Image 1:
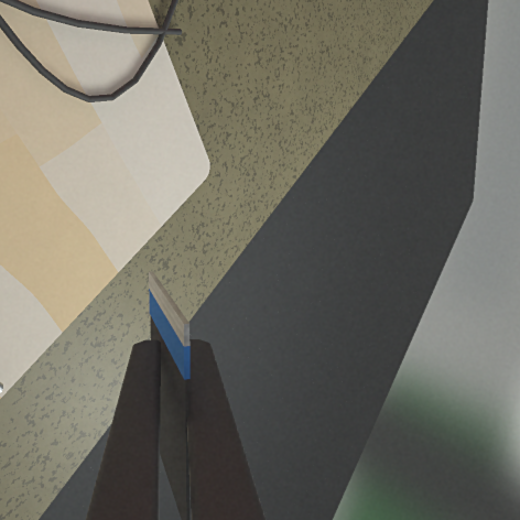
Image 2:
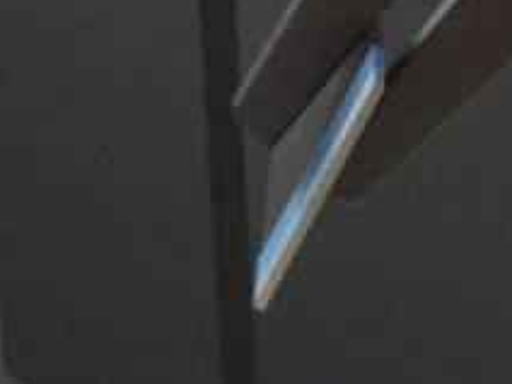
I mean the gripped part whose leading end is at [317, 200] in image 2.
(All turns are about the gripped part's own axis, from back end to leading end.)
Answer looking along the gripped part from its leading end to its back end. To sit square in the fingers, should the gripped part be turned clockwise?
Yes

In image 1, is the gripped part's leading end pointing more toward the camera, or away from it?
Toward
